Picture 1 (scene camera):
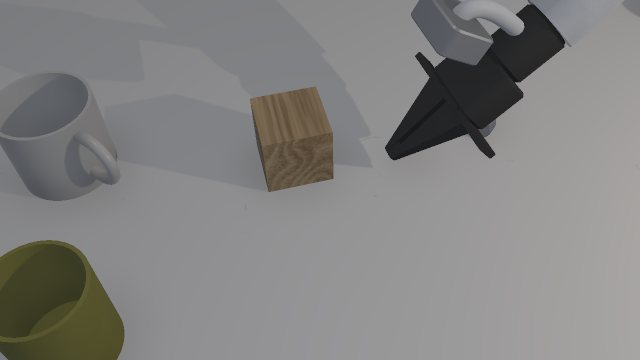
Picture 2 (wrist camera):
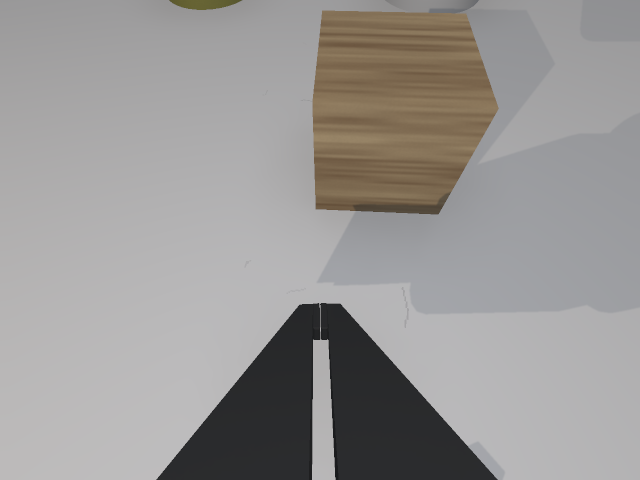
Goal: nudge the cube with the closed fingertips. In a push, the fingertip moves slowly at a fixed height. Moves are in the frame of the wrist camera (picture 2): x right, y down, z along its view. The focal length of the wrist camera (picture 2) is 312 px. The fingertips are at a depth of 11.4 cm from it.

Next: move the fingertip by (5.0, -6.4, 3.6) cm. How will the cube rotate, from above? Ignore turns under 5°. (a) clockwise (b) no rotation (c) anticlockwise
c
